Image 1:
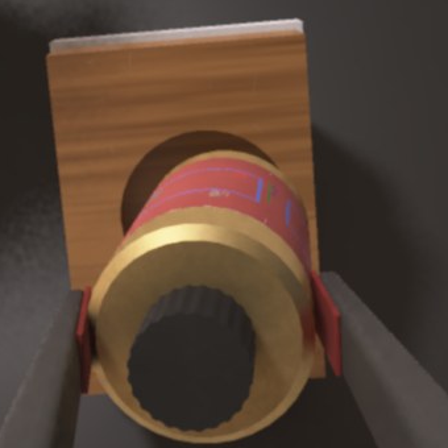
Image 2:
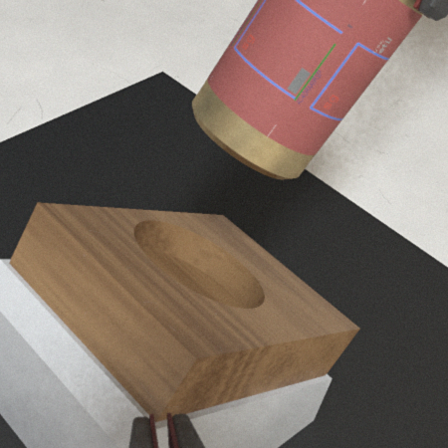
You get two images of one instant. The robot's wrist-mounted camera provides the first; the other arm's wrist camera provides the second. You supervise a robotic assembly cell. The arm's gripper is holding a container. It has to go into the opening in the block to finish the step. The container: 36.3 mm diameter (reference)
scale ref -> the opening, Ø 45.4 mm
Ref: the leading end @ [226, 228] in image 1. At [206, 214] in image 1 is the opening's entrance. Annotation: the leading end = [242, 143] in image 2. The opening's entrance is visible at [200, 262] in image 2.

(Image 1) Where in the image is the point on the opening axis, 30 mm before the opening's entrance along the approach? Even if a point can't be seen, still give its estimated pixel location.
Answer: [208, 247]

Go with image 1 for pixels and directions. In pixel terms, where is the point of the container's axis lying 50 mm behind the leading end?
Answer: [206, 306]

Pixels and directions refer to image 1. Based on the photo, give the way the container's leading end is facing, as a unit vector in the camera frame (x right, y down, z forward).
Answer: [0.12, -0.17, 0.98]

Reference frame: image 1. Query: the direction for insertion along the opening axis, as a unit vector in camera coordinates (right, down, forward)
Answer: [0.01, -0.18, 0.98]

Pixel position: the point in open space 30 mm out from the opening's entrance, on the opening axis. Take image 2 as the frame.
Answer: [250, 178]

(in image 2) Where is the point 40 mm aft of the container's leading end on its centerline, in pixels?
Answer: [332, 16]

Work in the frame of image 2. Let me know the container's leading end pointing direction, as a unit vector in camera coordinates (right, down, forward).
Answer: [-0.51, 0.71, 0.48]

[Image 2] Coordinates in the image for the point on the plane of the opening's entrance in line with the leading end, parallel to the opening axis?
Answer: [178, 254]

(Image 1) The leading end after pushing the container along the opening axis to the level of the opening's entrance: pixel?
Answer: [220, 189]

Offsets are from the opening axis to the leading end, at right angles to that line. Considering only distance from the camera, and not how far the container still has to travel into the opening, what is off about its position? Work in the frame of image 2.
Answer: It is too close to the camera

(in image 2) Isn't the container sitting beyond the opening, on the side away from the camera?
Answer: No

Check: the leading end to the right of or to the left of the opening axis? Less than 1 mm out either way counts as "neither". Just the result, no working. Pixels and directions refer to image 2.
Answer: Left

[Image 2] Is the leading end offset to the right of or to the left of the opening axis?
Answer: Left

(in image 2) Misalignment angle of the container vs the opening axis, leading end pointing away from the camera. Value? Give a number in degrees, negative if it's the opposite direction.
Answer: 4

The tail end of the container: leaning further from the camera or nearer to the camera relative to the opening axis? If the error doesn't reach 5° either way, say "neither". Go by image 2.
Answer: neither

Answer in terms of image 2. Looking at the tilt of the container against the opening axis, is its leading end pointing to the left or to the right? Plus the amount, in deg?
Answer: Left, 5°

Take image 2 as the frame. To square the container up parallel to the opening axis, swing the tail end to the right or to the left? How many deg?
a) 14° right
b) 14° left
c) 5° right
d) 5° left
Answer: d
